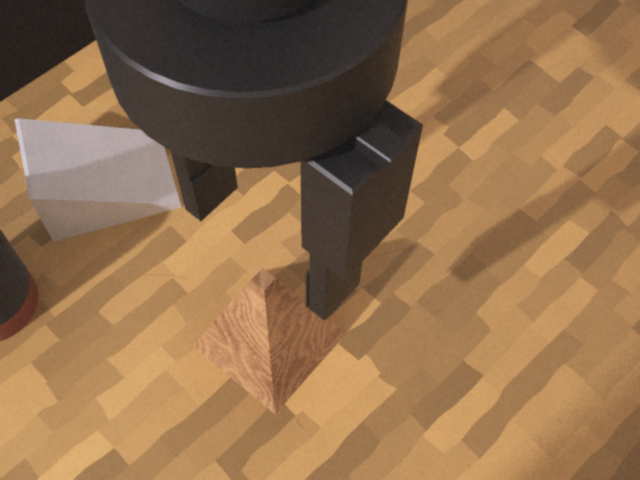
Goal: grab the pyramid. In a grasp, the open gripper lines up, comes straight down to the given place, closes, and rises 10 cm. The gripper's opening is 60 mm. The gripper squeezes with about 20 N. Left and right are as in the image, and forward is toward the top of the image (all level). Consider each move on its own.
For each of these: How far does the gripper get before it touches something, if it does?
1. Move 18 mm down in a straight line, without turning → All the way
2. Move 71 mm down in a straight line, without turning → About 53 mm
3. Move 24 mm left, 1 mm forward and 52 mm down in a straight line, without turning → About 28 mm
